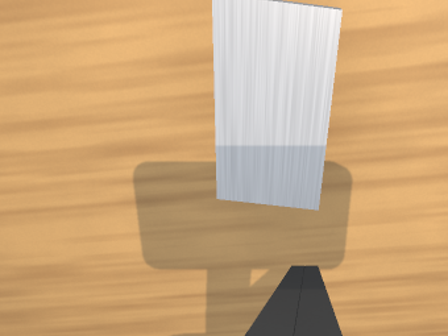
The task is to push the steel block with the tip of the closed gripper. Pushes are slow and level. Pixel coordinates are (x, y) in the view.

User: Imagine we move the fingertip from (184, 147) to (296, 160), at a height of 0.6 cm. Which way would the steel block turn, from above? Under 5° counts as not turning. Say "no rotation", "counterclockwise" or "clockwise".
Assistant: counterclockwise
